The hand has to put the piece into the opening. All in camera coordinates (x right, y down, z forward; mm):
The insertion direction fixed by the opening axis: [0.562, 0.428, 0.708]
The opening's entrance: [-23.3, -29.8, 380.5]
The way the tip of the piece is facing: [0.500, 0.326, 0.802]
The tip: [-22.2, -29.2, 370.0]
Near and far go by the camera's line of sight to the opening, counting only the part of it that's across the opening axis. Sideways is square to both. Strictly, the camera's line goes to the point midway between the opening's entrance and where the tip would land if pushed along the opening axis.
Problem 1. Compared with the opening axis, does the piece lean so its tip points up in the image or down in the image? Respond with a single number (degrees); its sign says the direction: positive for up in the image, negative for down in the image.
2
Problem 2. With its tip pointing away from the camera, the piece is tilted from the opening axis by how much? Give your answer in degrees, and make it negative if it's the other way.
8
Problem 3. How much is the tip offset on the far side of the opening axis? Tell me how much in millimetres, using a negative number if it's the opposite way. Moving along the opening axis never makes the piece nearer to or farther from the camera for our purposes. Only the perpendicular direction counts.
-8.3
